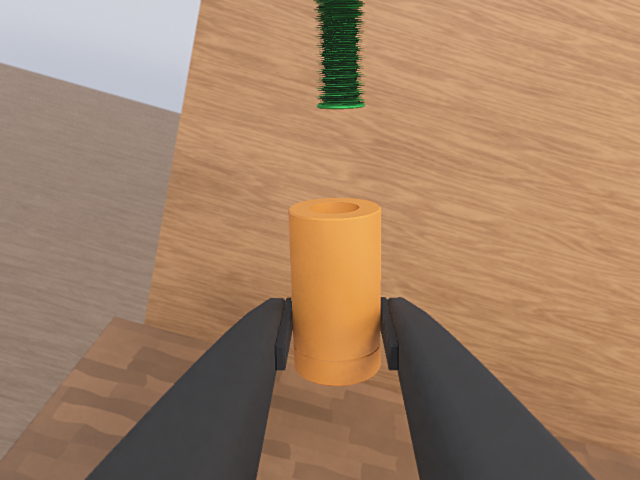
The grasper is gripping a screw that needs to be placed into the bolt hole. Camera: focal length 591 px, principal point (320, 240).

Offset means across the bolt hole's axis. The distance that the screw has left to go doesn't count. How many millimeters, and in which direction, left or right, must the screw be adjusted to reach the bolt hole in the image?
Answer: 2.0 mm, left
